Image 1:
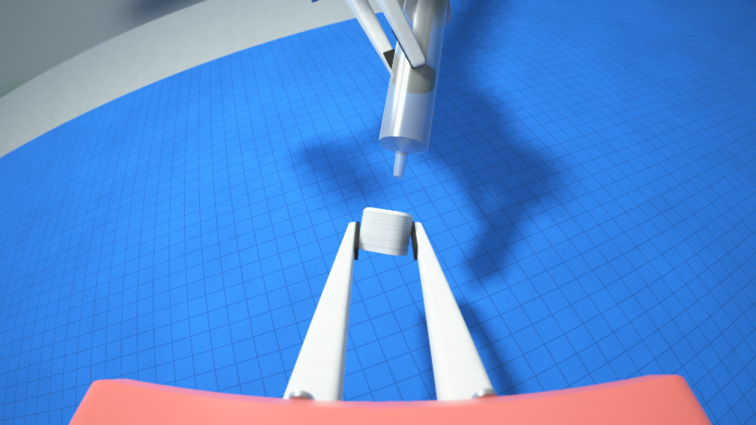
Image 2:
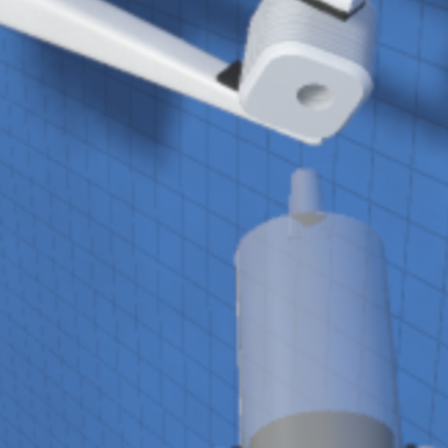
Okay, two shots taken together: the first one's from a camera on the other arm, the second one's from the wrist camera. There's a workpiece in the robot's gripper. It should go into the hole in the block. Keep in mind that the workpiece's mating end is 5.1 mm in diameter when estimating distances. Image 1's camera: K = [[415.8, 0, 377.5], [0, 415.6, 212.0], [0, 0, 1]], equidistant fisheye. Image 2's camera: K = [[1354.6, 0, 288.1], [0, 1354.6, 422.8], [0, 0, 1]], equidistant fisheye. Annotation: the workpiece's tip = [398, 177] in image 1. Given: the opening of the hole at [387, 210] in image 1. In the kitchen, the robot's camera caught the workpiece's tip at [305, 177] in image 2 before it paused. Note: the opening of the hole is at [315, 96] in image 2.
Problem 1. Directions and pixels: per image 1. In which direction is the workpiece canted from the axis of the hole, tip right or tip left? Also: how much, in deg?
Left, 0.8°
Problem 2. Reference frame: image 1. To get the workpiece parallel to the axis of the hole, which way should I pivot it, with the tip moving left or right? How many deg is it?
Right, 0.8°
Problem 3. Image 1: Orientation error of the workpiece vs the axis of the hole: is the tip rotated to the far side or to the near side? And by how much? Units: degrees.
Near side, 8.3°
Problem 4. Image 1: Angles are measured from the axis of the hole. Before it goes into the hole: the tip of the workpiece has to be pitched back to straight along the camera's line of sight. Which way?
Away from the lens
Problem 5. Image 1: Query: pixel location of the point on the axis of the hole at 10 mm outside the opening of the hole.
[391, 185]
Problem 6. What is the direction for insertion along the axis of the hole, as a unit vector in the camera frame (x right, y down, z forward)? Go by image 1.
[-0.15, 0.99, -0.02]
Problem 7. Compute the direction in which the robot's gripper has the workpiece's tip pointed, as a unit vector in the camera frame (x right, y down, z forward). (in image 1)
[-0.17, 0.97, -0.16]
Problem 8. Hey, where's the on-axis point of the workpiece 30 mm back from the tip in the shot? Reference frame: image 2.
[316, 363]
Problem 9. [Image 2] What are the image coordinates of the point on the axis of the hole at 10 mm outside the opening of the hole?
[309, 148]
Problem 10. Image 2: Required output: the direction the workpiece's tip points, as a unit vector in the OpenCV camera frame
[-0.04, -0.89, 0.46]
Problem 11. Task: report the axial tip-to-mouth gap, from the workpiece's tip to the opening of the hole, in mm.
13.6 mm
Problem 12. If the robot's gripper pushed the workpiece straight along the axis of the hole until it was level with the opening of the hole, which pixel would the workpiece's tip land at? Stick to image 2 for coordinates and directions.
[313, 106]
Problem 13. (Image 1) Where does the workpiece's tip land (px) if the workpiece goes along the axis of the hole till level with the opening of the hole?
[392, 211]
